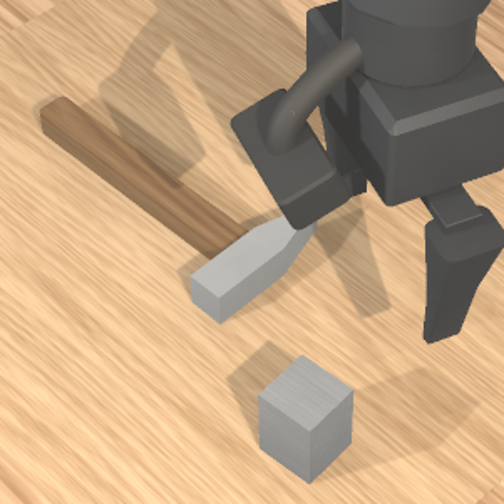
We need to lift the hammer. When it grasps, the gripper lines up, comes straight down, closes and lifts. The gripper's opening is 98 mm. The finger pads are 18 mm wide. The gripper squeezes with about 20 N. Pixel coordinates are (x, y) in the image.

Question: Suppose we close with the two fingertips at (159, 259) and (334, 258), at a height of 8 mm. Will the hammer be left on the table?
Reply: No.
